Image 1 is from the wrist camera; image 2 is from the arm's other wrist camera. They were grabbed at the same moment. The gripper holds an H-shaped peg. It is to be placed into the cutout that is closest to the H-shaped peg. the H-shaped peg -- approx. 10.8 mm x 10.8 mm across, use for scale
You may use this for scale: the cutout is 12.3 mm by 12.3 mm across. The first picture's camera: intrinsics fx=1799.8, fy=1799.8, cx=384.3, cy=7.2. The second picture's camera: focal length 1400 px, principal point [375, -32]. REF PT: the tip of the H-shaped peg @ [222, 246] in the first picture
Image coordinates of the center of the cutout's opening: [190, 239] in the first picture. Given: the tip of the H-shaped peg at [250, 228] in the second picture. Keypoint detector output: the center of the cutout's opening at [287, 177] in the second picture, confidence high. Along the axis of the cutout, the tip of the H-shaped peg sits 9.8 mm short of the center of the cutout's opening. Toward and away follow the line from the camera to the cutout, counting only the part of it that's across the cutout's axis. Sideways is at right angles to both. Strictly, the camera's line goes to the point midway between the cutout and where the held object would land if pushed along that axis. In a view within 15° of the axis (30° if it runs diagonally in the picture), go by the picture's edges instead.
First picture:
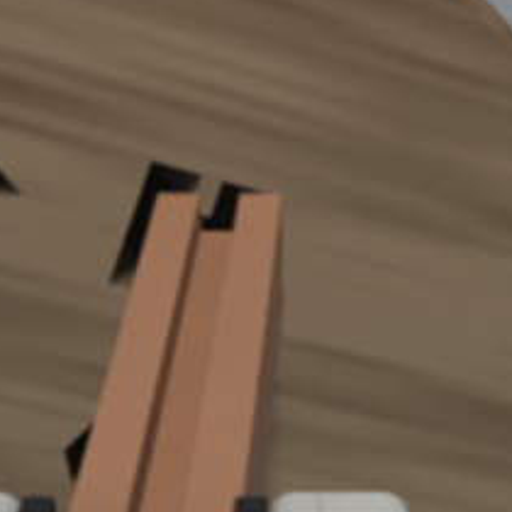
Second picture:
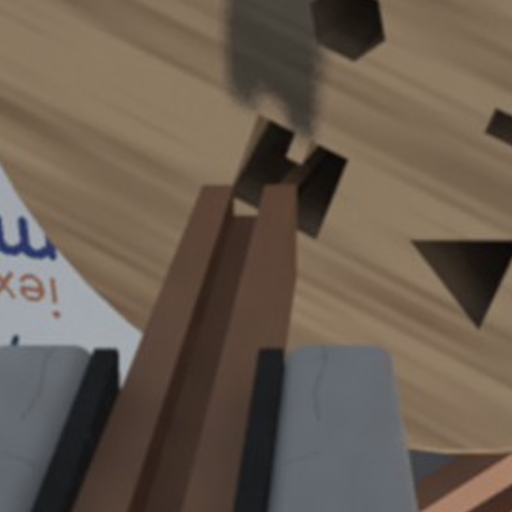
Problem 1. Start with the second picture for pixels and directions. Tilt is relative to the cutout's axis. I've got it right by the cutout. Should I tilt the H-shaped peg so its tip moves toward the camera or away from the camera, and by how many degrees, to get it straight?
Tip toward the camera, 18.5°
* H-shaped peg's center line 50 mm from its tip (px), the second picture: [196, 435]
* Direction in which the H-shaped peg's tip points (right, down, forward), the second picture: [0.00, -0.15, 0.99]
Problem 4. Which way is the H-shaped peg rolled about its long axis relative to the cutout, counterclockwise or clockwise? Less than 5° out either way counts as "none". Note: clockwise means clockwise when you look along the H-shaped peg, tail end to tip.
Counterclockwise
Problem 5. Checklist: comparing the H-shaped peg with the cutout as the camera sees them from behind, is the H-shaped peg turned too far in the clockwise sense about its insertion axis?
No
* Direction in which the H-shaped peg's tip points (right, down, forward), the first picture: [0.00, -0.32, 0.95]
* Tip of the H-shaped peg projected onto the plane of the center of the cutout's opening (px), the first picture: [198, 217]
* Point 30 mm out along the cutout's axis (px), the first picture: [271, 346]
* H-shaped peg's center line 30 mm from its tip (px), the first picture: [187, 430]
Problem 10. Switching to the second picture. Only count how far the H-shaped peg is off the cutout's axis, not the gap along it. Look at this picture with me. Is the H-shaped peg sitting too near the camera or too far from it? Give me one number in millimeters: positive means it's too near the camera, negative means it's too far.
-2 mm
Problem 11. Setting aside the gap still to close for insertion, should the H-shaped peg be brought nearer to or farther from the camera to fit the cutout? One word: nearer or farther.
nearer
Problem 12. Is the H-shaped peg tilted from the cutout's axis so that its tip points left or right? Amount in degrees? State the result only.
Left, 8.7°
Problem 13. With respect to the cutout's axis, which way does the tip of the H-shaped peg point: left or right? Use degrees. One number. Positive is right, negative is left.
-8.7
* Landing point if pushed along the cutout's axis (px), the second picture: [281, 191]
